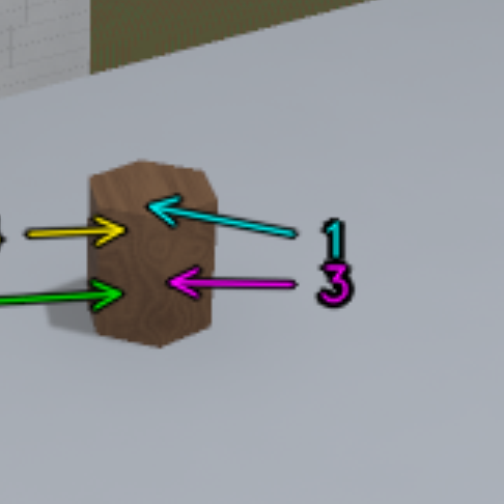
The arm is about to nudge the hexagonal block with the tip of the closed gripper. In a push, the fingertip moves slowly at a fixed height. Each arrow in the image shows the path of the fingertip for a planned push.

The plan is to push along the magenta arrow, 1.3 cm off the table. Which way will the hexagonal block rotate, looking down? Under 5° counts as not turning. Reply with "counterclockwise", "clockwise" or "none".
clockwise
